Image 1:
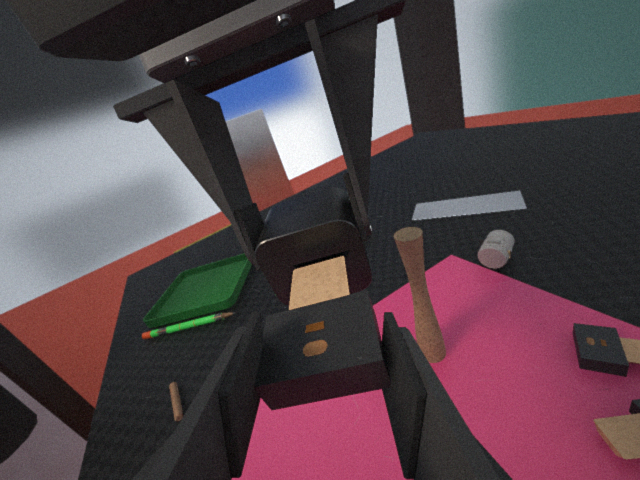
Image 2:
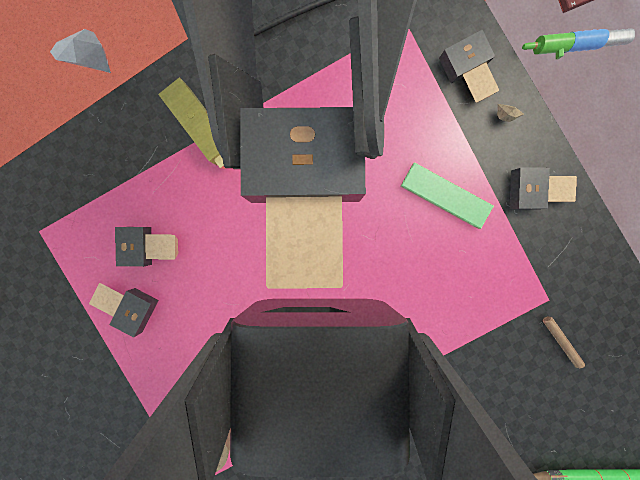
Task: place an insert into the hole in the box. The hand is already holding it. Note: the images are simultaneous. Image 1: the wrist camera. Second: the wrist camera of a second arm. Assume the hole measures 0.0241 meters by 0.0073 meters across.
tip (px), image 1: [320, 267]
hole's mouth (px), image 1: [323, 265]
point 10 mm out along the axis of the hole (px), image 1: [323, 281]
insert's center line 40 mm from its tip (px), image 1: [322, 366]
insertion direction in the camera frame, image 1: [0.00, -0.54, 0.84]
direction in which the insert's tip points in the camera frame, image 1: [-0.01, -0.53, 0.85]
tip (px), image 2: [305, 287]
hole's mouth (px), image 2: [306, 309]
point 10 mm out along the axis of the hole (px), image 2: [306, 273]
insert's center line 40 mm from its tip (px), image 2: [303, 137]
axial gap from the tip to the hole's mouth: 6.7 mm
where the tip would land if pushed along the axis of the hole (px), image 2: [305, 312]
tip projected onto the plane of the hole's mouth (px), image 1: [320, 257]

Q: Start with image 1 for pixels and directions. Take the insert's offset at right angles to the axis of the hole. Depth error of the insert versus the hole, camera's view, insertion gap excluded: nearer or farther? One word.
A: nearer

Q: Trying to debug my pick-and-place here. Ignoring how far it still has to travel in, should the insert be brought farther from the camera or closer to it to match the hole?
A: Farther

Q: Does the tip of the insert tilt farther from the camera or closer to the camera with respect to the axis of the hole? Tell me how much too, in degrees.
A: 0 degrees

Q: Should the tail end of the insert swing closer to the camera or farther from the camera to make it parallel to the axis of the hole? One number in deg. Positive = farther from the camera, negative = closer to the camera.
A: 0

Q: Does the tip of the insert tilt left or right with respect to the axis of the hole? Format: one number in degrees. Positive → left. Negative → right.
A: 1

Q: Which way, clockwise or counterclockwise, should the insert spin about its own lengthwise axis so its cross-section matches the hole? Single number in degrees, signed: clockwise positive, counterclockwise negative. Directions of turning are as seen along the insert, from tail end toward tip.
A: 0
